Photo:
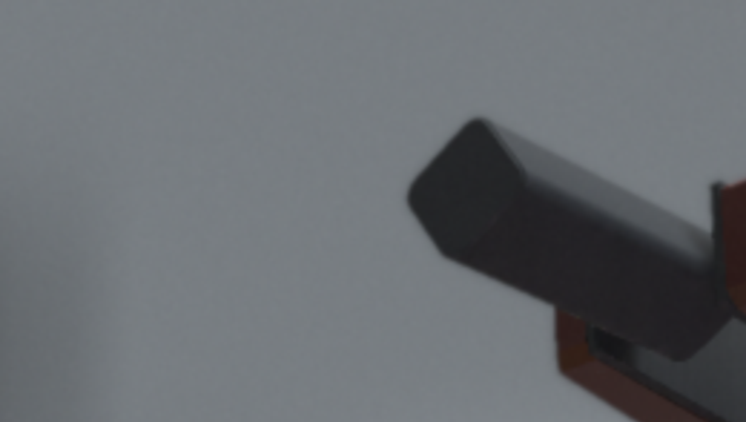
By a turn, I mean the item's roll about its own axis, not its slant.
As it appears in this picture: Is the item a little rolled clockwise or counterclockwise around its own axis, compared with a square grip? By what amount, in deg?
28° counterclockwise
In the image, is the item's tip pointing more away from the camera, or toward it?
Toward
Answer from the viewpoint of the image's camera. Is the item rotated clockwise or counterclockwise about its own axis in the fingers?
Counterclockwise
